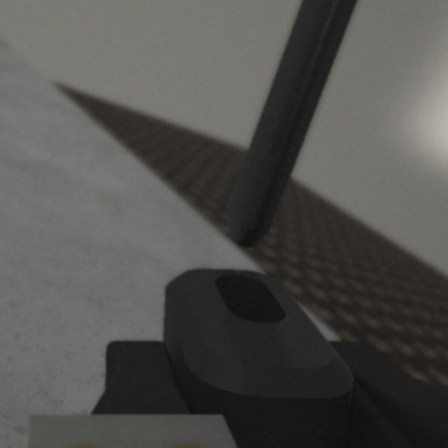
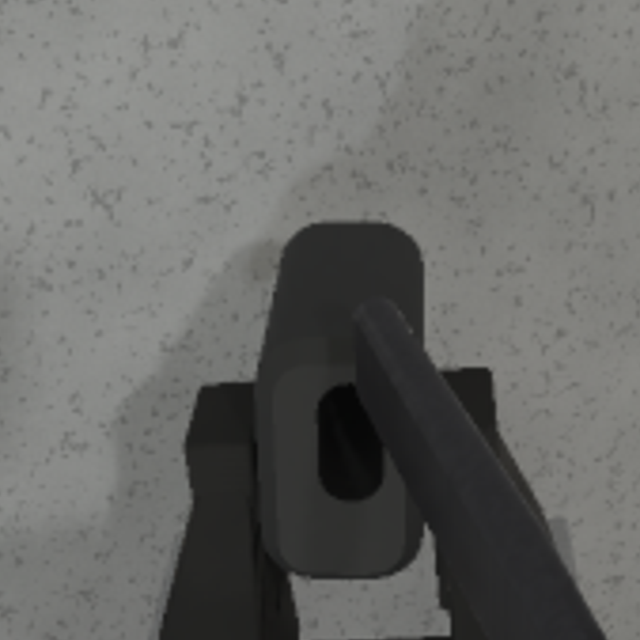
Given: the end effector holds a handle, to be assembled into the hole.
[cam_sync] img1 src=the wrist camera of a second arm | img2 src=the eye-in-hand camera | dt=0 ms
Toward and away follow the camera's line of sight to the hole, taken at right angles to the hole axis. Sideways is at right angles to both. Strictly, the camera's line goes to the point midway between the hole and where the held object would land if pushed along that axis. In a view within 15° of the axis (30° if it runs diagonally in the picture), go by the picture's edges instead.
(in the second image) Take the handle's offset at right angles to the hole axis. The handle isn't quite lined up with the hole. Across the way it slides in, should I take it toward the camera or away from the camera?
away
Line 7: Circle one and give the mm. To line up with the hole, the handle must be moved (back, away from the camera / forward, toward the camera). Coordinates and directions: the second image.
Back, away from the camera, 16.1 mm
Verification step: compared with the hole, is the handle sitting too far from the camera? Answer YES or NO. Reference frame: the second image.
NO
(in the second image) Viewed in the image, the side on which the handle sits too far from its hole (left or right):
Right
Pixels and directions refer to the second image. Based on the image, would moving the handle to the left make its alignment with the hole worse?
No
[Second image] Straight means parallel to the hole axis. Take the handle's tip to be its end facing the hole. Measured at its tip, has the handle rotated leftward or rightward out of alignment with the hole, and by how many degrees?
Leftward, 15°
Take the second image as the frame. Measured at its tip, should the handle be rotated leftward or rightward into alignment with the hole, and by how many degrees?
Rightward, 15°
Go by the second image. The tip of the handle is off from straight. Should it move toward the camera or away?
toward
